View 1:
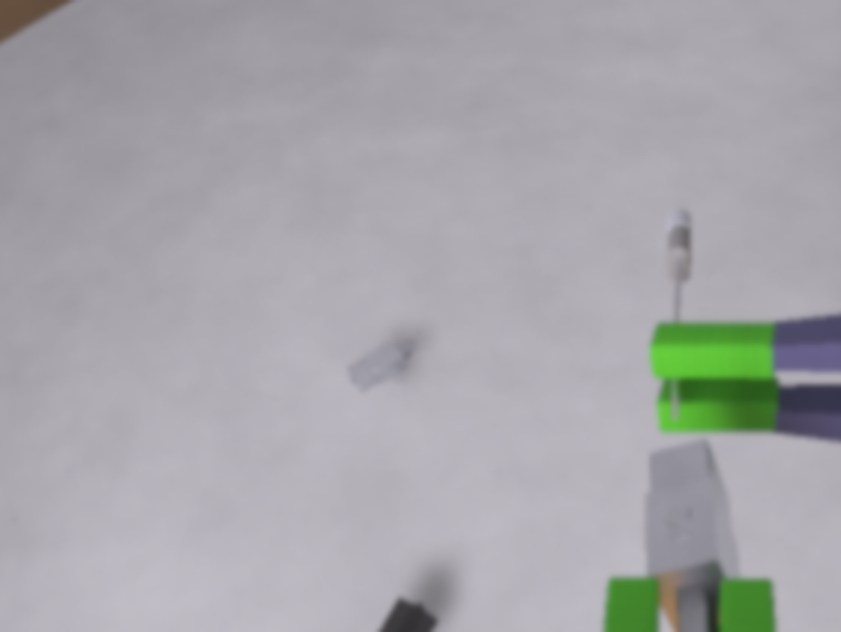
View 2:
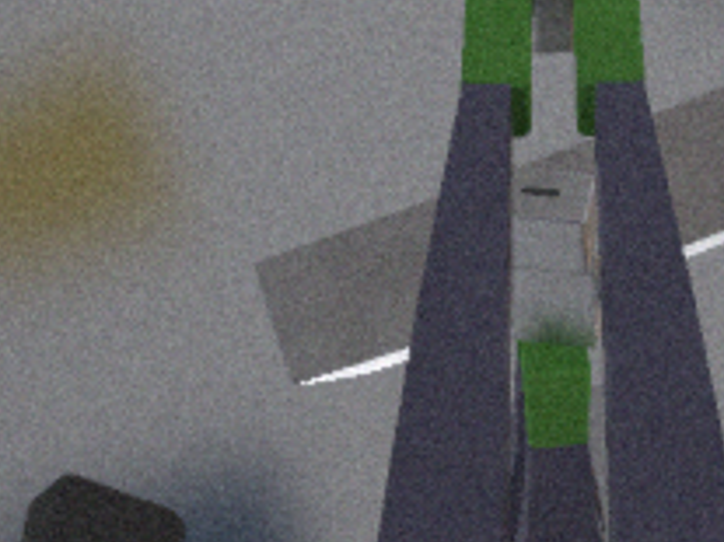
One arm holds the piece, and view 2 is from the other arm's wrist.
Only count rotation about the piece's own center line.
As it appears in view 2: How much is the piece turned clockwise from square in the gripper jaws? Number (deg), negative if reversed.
17

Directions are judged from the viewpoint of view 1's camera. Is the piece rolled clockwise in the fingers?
No

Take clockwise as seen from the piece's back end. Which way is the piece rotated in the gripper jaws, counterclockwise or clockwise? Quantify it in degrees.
Counterclockwise, 17 degrees
